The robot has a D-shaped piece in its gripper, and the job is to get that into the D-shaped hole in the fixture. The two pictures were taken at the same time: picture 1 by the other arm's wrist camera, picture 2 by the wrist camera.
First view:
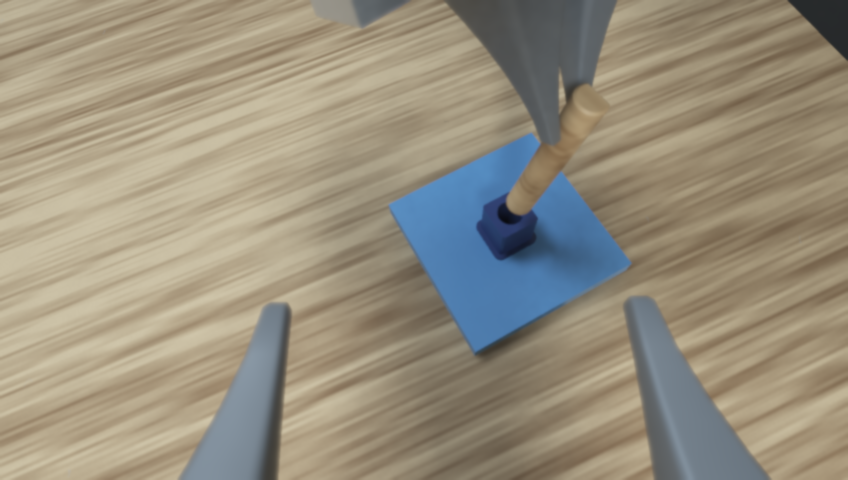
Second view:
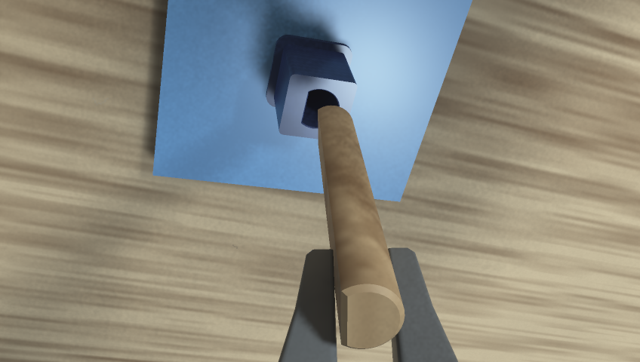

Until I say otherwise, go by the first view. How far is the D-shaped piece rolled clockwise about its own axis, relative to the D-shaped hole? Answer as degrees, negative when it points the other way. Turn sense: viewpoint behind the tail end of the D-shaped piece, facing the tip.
-13

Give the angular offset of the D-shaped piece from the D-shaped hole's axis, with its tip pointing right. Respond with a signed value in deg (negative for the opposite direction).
-10

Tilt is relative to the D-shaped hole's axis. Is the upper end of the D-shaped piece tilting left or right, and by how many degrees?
Right, 10 degrees

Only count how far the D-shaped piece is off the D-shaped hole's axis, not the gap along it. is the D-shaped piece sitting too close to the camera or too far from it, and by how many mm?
too close to the camera, 2.8 mm

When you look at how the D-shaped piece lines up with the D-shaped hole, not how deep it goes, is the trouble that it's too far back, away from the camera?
No

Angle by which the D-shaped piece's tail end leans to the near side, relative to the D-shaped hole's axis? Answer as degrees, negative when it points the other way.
1

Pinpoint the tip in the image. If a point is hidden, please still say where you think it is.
(518, 203)

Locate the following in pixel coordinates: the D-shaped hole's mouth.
(510, 212)

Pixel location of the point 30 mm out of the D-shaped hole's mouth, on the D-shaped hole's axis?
(518, 174)

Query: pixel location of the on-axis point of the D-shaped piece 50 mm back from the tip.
(568, 132)

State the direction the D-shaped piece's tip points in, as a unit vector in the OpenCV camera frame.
[-0.12, 0.34, 0.93]

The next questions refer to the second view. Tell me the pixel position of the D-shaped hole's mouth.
(317, 109)

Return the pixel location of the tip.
(330, 126)

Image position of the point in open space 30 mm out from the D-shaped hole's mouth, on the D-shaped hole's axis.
(336, 178)

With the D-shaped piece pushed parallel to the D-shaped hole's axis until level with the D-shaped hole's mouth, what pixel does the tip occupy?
(321, 96)

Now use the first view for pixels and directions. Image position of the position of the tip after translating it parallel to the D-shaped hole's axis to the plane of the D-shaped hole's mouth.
(514, 220)
